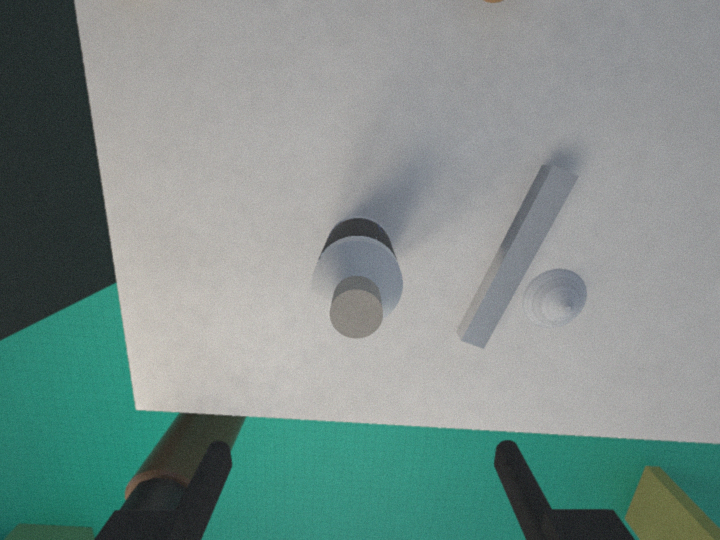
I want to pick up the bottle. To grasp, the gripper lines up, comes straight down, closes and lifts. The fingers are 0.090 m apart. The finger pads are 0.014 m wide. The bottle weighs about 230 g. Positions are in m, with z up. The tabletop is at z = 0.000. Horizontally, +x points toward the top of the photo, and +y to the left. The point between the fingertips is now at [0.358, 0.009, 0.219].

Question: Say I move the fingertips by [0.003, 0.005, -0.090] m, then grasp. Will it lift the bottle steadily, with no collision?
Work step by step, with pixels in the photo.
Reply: Open fingertips: [276, 327] and [429, 326]
Their height above the table: 0.129 m
Way in: clear.
The fingers overlap it by 0.019 m from their tips.
They meet a corner or a slope.
That's too steep for friction to hold.
Answer: No.

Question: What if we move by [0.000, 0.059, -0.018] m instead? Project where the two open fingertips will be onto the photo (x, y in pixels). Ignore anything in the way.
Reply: [100, 417] and [327, 416]

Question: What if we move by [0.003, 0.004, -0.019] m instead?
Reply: [238, 410] and [467, 409]

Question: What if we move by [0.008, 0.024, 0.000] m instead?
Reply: [159, 436] and [425, 435]

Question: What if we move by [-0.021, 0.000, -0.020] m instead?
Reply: [255, 456] and [471, 455]

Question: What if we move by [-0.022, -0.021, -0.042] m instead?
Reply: [311, 420] and [499, 419]

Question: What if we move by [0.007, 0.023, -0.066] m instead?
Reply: [230, 341] and [403, 341]

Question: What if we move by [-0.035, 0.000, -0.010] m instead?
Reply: [250, 502] and [474, 501]
